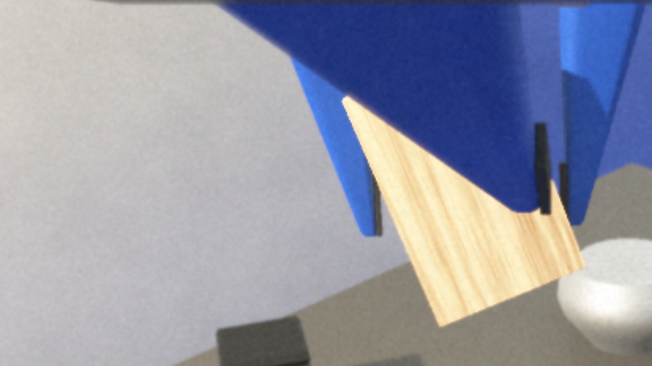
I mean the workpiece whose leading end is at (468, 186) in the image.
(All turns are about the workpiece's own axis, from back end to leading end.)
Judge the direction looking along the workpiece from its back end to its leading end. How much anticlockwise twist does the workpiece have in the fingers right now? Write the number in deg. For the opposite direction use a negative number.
-19.4

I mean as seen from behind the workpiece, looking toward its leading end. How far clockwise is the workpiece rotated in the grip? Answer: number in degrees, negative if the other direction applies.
19.4

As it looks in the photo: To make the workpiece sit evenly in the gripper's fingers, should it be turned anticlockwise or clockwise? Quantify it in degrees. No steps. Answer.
19.4 deg clockwise

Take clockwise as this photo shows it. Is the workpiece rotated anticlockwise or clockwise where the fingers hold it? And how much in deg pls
19.4 deg anticlockwise
